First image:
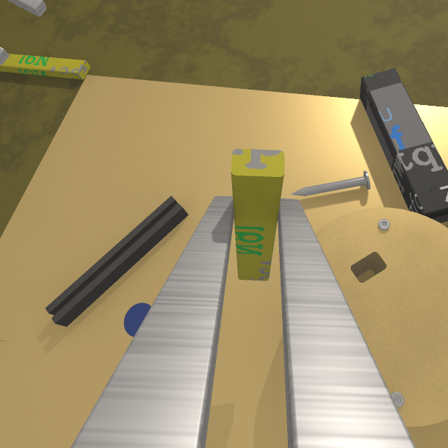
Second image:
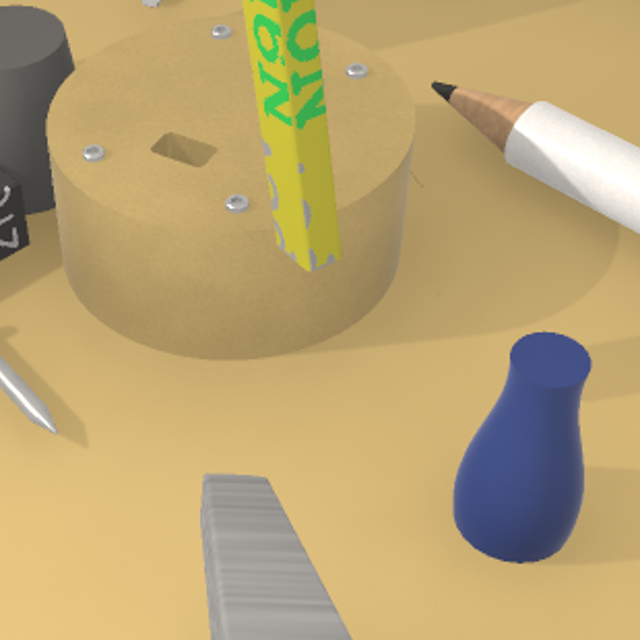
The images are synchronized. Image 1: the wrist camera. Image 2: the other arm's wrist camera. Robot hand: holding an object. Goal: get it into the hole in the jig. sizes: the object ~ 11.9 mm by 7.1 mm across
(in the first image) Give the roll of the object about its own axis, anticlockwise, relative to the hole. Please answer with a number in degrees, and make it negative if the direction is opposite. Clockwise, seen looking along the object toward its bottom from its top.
-31

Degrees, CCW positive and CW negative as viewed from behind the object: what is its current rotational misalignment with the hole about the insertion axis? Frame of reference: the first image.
-31°

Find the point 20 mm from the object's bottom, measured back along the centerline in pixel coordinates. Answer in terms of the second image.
[296, 152]

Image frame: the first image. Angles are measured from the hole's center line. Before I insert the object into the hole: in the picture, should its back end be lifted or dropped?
Dropped

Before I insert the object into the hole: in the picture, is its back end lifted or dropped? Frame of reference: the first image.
Lifted

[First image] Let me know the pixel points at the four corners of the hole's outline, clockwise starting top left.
[349, 267], [375, 250], [388, 267], [360, 284]

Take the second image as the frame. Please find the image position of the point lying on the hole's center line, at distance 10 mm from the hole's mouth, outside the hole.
[182, 107]

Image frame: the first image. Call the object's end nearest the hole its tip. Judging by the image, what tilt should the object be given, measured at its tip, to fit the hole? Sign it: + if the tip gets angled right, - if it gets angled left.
10°

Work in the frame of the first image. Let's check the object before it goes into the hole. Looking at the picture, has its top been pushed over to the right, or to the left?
Right

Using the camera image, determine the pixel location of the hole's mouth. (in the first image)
[368, 267]

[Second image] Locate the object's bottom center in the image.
[309, 250]

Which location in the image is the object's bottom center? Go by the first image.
[253, 271]

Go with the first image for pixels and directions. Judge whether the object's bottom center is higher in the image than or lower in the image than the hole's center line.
lower

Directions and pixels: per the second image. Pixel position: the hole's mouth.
[184, 149]

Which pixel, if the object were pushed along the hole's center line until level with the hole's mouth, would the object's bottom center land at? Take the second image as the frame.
[308, 271]

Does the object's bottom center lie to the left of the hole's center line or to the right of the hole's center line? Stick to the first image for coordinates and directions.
left

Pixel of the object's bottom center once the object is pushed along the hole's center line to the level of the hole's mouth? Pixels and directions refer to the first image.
[255, 274]

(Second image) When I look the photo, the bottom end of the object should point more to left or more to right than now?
left

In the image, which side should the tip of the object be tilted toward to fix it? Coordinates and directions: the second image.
Left
